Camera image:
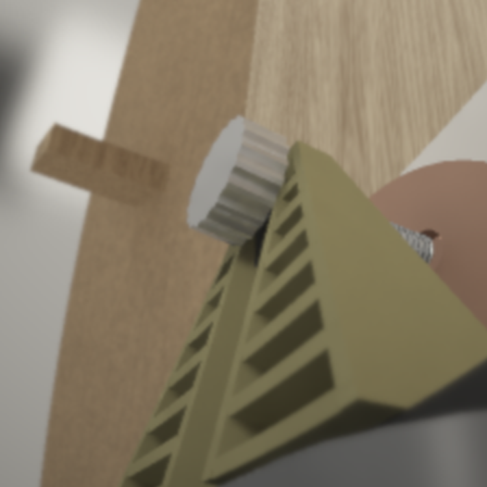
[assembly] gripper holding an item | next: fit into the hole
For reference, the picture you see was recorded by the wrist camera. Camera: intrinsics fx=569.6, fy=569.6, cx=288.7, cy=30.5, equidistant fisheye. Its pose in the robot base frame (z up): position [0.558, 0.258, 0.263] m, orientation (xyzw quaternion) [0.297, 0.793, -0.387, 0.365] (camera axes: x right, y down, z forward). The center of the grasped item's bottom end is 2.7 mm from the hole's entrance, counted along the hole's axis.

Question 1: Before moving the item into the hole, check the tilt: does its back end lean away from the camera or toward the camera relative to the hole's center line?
Away
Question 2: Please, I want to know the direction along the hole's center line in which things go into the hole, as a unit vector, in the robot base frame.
[0.00, 0.00, -1.00]
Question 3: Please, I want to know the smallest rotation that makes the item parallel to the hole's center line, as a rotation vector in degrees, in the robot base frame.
[-12, -2, 0]
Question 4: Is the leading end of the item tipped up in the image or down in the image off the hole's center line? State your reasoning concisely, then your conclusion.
Leading end at [420, 256]
50 mm back along its center line: [221, 174]
If it were straight, that would be at [227, 205]
The difference has a component of 29.2 px up in the image
At about 5.33 px/mm, that's 29.2 / 5.33 = 5.5 mm
Its back end leans asin(5.5 / 50) = 6° that way, so its leading end points down in the image
Answer: Down
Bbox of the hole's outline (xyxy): [408, 229, 443, 275]
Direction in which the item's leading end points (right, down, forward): [0.85, 0.46, 0.24]
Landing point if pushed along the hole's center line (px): [428, 258]
